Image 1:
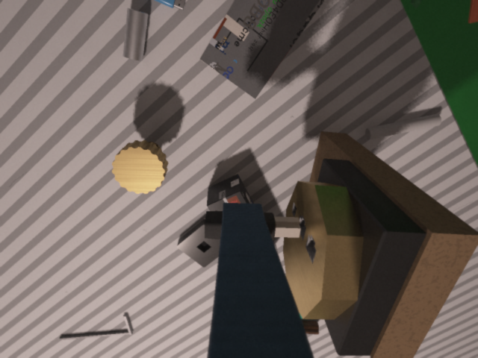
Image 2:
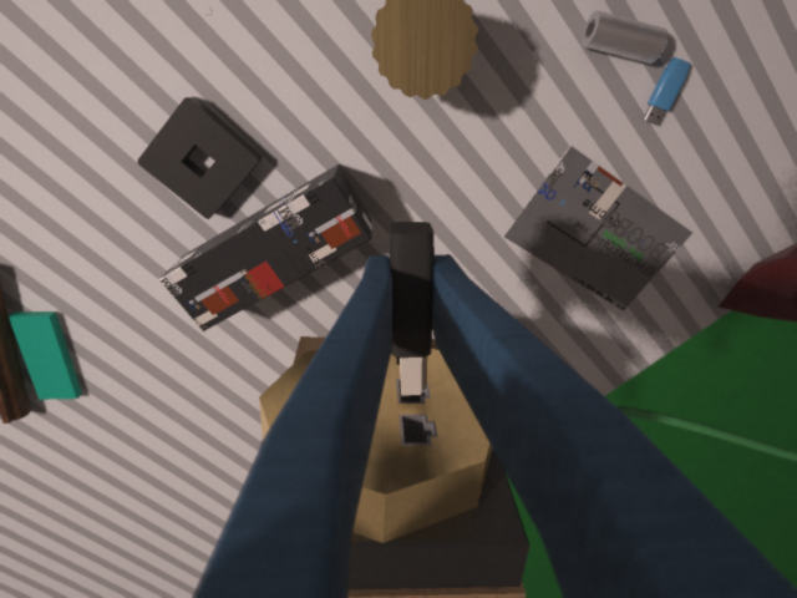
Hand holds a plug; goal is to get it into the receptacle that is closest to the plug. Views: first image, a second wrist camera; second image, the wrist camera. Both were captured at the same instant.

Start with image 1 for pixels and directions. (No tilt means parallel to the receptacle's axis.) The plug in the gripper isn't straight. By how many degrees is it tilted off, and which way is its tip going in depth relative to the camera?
3.1°, tip toward the camera
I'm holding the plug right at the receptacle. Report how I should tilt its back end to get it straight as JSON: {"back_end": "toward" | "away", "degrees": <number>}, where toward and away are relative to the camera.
{"back_end": "toward", "degrees": 3.1}
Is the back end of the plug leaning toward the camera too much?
No
